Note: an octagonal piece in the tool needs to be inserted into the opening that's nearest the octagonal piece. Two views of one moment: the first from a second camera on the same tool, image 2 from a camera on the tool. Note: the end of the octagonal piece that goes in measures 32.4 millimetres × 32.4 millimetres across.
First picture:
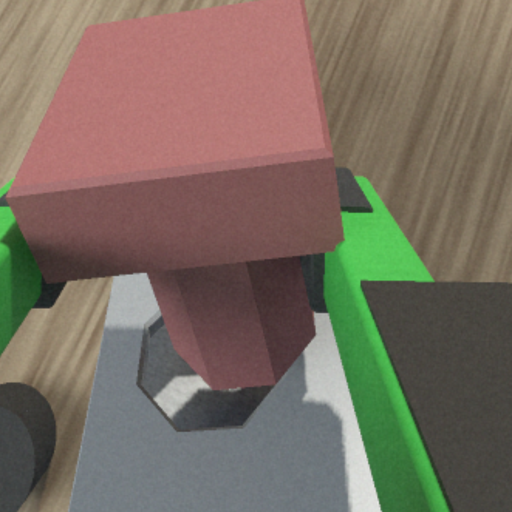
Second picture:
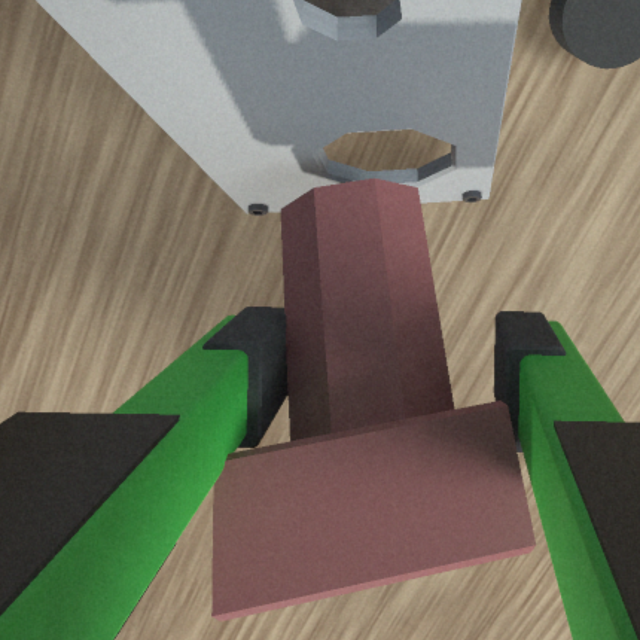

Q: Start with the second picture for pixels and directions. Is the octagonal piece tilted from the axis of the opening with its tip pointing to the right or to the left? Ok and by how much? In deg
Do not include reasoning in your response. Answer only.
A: Left, 6°

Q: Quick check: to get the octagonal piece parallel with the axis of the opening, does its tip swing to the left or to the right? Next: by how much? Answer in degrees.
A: Right, 6°

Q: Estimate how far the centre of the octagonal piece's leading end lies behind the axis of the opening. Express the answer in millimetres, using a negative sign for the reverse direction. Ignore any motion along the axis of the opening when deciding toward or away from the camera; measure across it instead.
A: 1.7
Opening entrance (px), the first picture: [212, 348]
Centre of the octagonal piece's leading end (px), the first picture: [244, 313]
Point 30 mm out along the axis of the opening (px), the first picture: [201, 264]
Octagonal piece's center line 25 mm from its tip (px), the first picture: [225, 241]
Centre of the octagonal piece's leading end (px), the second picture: [353, 208]
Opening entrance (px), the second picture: [387, 162]
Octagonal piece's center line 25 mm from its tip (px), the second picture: [364, 311]
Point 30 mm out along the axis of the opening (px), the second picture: [389, 281]
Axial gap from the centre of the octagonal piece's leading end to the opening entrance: 11.5 mm
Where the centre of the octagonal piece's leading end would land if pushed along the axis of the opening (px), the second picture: [354, 165]
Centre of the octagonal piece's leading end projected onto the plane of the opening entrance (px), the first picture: [247, 343]
